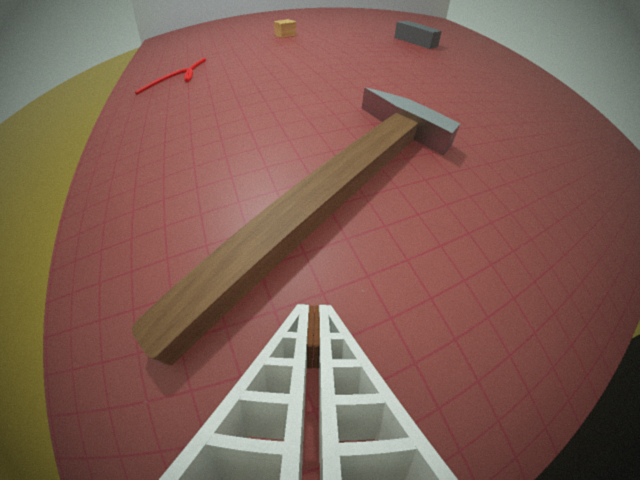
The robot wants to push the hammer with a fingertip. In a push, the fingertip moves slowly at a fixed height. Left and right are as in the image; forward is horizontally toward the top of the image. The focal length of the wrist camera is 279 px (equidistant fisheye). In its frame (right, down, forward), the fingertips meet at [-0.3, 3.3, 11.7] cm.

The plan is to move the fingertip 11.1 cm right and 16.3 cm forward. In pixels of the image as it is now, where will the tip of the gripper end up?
[444, 126]

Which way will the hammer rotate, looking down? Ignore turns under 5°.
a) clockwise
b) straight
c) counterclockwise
c

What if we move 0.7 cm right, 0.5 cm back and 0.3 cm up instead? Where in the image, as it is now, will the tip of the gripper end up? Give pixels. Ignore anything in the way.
[329, 324]

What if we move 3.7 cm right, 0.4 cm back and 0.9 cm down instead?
[392, 328]

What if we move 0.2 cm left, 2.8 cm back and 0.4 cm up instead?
[307, 380]
